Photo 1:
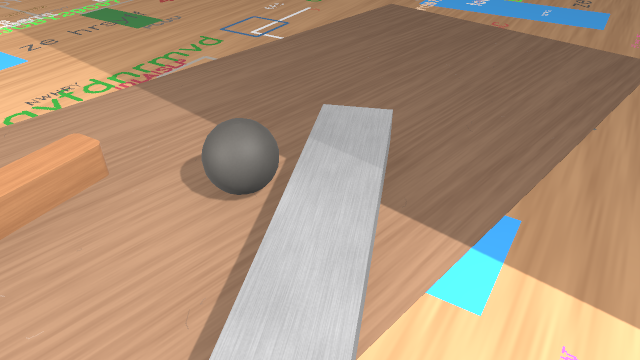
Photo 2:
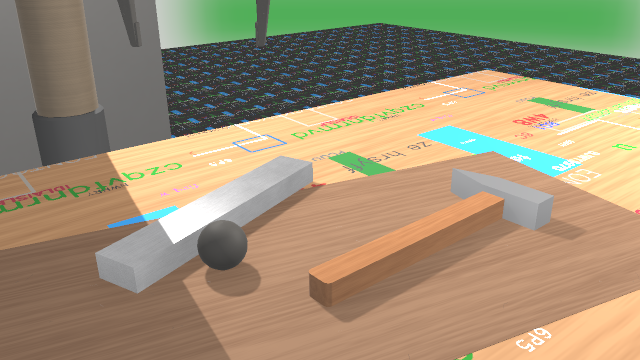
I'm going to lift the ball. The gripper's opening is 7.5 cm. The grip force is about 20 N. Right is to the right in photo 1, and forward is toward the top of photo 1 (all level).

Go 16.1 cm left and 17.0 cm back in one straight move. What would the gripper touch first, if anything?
Nothing
